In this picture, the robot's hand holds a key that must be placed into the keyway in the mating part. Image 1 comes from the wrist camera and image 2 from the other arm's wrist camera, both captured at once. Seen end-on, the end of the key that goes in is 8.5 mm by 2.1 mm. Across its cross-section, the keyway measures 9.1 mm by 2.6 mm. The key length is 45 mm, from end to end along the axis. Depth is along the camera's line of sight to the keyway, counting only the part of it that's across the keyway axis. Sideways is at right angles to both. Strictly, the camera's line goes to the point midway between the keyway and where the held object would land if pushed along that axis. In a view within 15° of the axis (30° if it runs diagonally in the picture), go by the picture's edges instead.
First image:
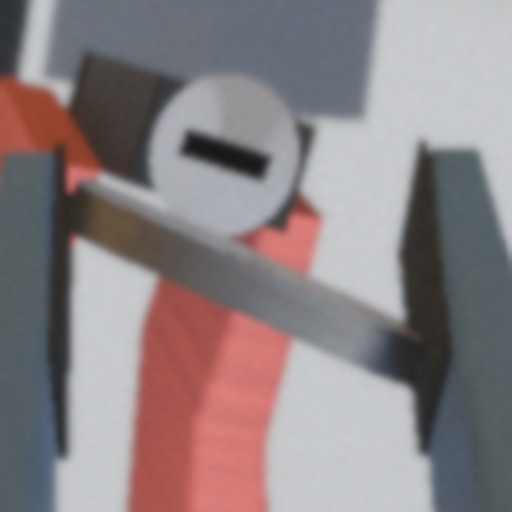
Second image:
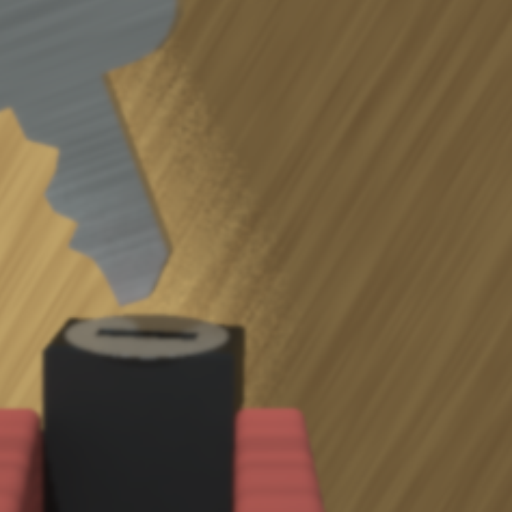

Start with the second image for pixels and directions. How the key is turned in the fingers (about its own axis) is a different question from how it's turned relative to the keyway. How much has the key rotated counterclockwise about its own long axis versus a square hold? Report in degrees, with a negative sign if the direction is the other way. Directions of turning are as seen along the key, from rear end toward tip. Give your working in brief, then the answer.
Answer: Across its tip, its midline runs from (123, 303) to (150, 294)
Square in the fingers, that would run from (122, 305) to (151, 293)
So it's rolled about 24° clockwise
Answer: -24
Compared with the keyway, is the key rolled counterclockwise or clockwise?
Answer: Clockwise
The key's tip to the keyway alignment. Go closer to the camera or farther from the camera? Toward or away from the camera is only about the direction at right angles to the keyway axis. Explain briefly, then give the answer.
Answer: The second image: tip at (137, 299), keyway at (147, 334)
The first image: tip at (222, 248), keyway at (225, 155)
Let g be the gap along the axis, d the offset away from the second image's camera, and s the offset to the right in the second image
s ≈ -0.9 mm
In the second image it looks 3.0 mm out along the axis: 0.97 g + 0.26 d = 3.0
In the first image it looks 7.6 mm across the axis (down is positive): -0.98 d - 0.2 s = 7.6
Solving: g = 5.1 mm, d = -7.6 mm
Answer: Farther
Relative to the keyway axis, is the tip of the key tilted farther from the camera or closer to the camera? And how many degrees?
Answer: 5 degrees closer
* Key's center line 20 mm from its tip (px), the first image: (231, 263)
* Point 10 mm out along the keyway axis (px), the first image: (269, 172)
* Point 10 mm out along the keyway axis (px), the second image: (148, 224)
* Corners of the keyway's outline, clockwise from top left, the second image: (99, 328), (199, 333), (195, 340), (94, 336)
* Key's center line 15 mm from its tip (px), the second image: (74, 132)
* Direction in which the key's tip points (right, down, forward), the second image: [0.34, 0.94, 0.08]
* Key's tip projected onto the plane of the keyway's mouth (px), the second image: (136, 357)
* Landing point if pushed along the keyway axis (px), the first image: (201, 237)
